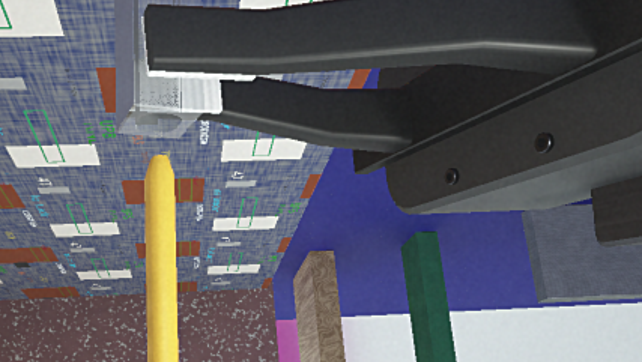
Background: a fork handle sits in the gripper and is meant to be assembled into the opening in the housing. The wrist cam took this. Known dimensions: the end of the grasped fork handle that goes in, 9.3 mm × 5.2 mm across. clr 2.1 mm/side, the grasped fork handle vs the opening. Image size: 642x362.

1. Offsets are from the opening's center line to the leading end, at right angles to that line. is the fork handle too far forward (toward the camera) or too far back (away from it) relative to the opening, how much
too far forward, 9 mm

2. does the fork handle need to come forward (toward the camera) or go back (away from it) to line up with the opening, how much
back, 9 mm
